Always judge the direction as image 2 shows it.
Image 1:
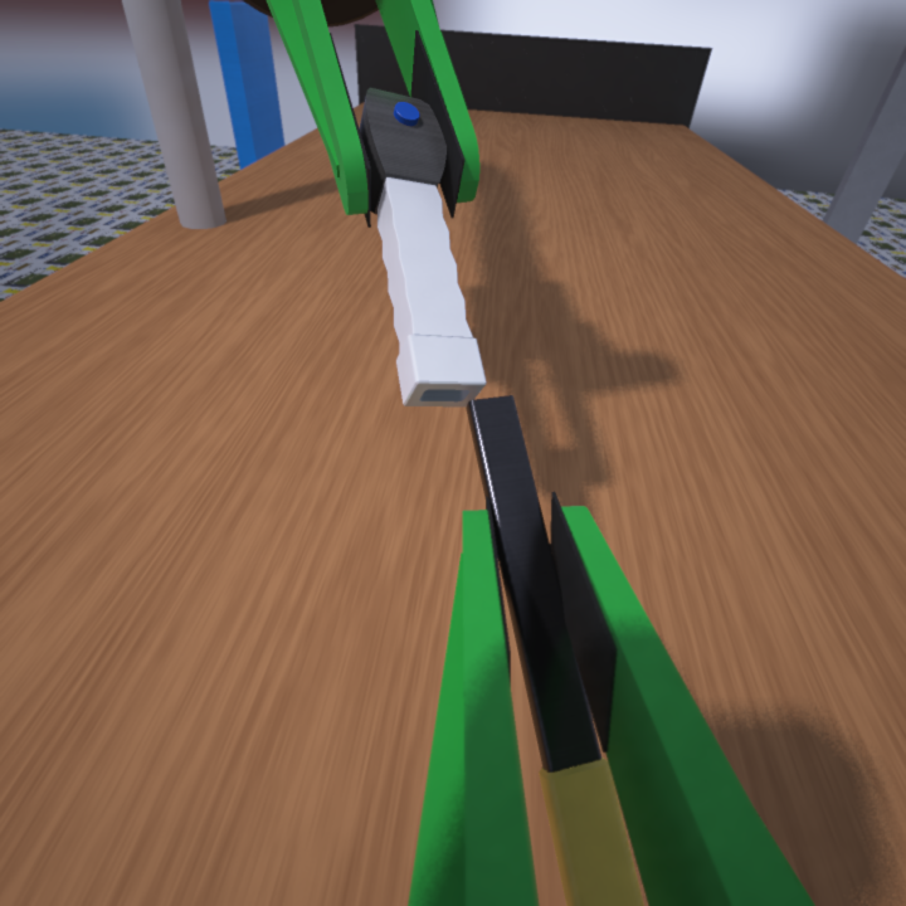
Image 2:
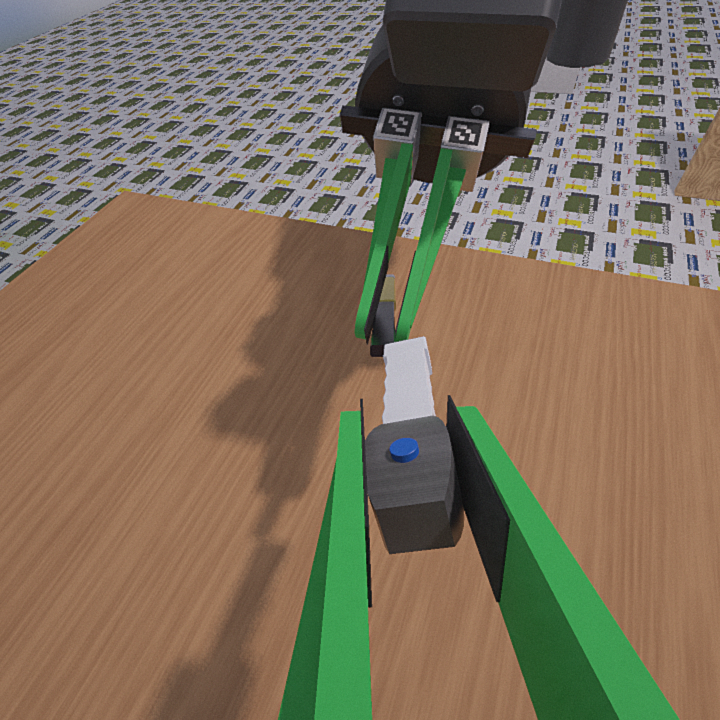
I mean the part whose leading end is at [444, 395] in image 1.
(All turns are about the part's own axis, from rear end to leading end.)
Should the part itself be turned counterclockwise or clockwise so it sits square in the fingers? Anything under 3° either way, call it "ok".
clockwise

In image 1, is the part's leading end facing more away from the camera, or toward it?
toward

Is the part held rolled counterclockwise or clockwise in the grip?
counterclockwise

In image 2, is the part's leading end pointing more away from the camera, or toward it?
away
